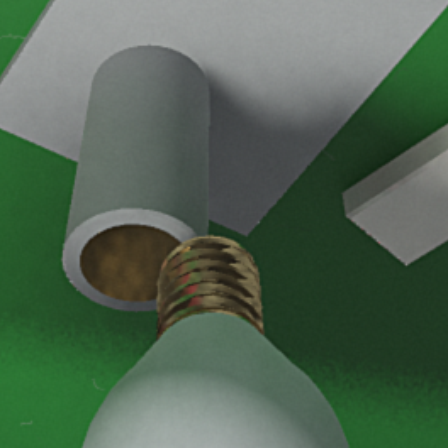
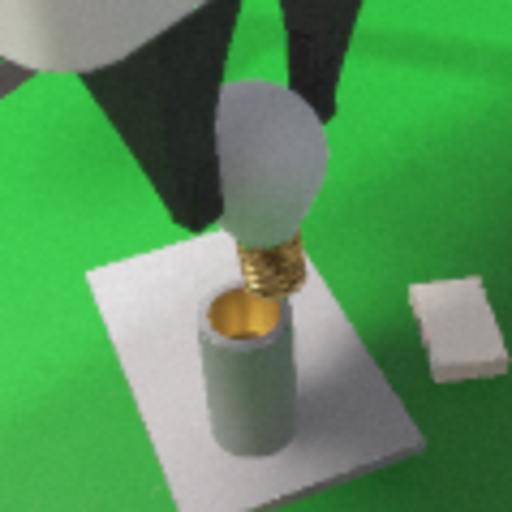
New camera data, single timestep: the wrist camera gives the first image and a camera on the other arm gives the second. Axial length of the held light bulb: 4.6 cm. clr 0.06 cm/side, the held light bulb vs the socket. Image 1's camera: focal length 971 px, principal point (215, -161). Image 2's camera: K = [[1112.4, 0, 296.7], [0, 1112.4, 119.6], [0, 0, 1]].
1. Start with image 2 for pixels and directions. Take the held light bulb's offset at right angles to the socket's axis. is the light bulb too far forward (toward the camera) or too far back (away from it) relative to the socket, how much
too far back, 7.1 mm
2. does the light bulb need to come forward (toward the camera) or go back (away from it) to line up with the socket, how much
forward, 7.1 mm
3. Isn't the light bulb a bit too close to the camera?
No
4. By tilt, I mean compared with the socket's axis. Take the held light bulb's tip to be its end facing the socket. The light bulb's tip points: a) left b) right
b
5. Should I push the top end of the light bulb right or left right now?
Right
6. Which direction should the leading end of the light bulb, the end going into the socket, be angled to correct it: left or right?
left
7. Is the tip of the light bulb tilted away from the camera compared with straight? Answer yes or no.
no
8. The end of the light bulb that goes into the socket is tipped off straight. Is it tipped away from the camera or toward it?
toward
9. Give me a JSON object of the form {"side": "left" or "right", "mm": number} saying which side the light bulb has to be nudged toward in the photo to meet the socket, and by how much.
{"side": "left", "mm": 7.2}
